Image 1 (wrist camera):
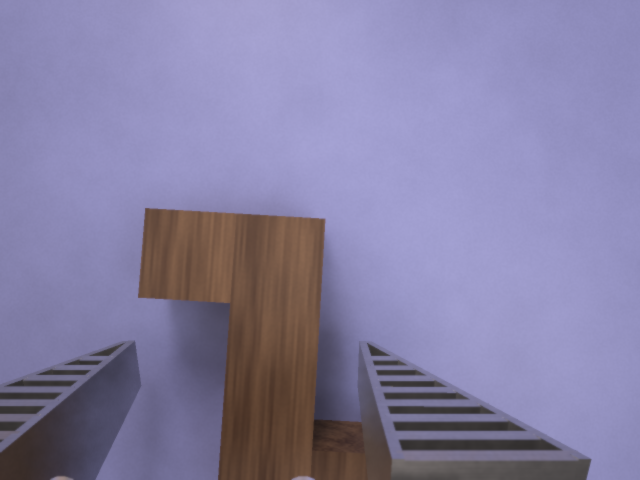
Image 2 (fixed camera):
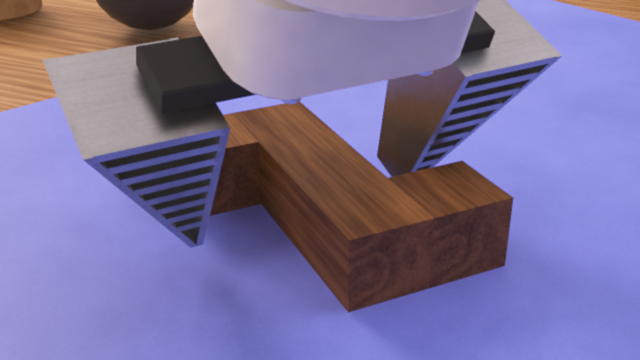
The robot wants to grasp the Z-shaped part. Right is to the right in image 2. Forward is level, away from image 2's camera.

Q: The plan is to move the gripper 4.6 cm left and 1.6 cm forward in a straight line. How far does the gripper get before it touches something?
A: About 1.6 cm
